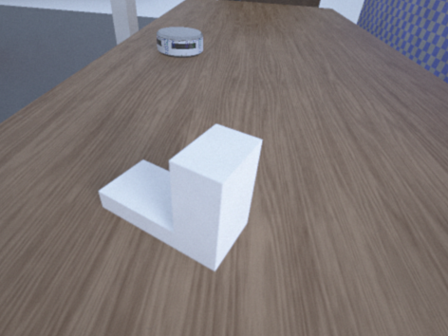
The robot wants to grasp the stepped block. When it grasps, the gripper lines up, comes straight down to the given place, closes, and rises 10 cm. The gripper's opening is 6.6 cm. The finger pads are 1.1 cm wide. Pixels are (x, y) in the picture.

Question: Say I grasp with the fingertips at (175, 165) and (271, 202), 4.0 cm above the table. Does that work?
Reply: Yes.
